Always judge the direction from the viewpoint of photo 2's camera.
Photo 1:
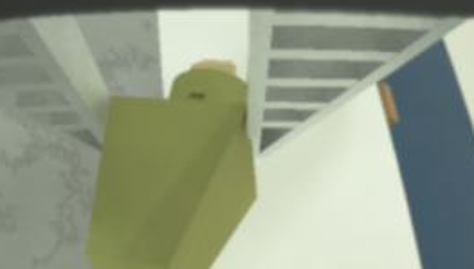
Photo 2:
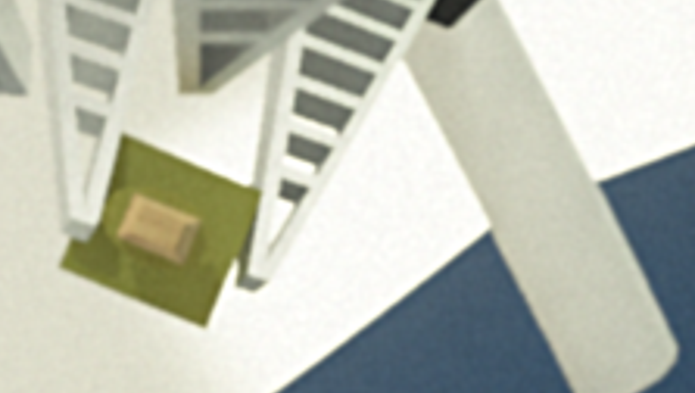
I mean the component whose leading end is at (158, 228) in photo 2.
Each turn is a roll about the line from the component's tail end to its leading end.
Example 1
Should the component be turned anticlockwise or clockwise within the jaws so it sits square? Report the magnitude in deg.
anticlockwise, 5 degrees
